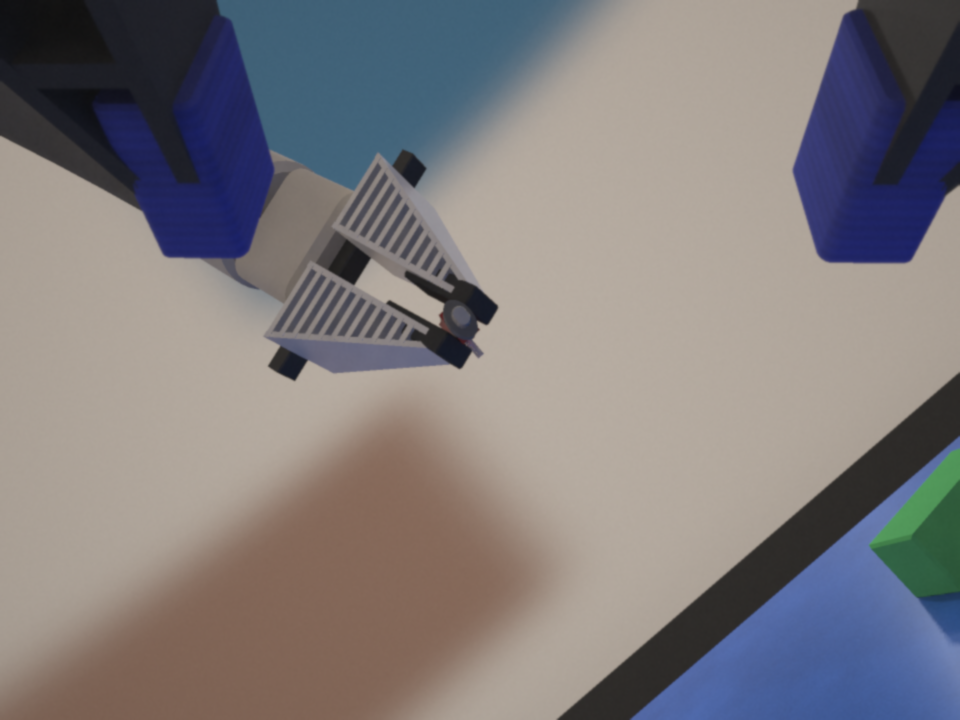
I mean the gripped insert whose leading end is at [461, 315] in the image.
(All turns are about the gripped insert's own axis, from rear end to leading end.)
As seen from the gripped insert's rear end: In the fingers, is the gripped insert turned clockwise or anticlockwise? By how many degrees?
18° anticlockwise
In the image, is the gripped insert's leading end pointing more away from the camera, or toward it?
Toward
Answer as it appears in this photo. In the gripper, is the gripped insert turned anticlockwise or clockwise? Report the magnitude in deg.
18° clockwise
